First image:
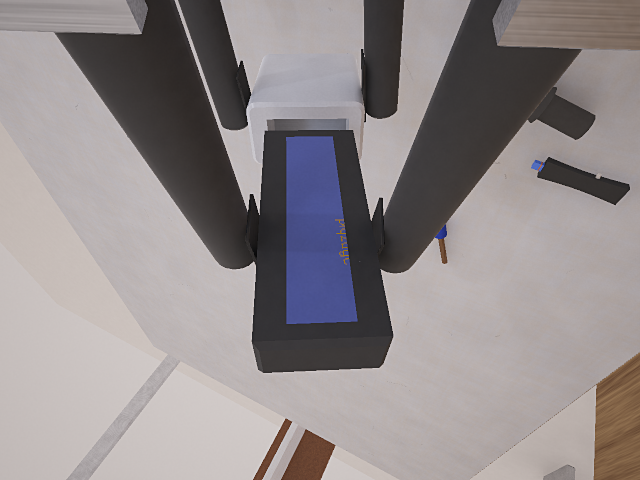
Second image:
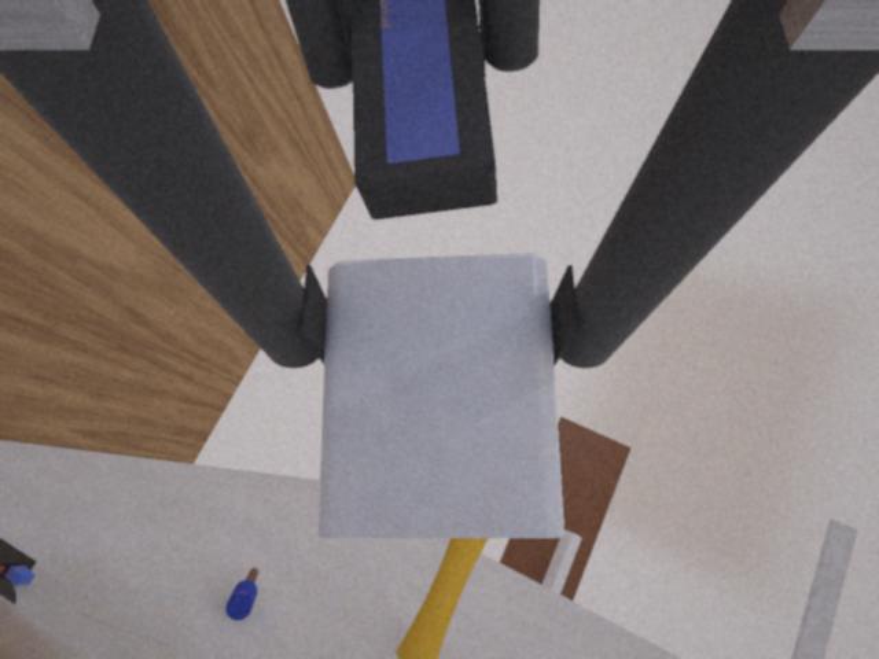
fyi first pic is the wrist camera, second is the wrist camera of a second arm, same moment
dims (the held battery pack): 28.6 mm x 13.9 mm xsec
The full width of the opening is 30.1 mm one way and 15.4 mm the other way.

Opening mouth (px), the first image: (308, 138)
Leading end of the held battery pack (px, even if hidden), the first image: (308, 145)
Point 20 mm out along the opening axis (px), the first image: (306, 167)
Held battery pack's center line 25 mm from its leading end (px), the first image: (312, 196)
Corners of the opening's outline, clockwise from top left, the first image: (266, 119), (349, 118), (347, 155), (270, 156)
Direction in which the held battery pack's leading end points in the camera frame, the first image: [-0.06, -0.76, 0.65]
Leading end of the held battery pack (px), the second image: (429, 199)
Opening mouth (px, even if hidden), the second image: (436, 277)
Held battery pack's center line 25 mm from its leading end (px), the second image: (422, 103)
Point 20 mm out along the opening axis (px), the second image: (435, 192)
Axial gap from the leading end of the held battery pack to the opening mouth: 15.5 mm
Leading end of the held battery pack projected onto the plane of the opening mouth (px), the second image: (430, 268)
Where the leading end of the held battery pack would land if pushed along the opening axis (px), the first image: (310, 123)
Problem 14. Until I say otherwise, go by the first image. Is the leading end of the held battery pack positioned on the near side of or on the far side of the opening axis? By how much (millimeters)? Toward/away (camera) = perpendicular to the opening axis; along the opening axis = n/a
Near side, 5.9 mm
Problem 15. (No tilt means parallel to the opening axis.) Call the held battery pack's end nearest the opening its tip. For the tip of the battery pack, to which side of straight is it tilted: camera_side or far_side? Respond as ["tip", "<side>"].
["tip", "camera_side"]
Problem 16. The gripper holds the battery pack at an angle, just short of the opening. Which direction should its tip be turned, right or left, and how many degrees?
Right, 4 degrees
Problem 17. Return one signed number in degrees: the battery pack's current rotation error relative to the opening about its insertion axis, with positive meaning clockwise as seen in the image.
2
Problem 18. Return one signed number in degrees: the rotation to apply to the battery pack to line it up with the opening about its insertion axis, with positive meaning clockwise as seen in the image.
-2
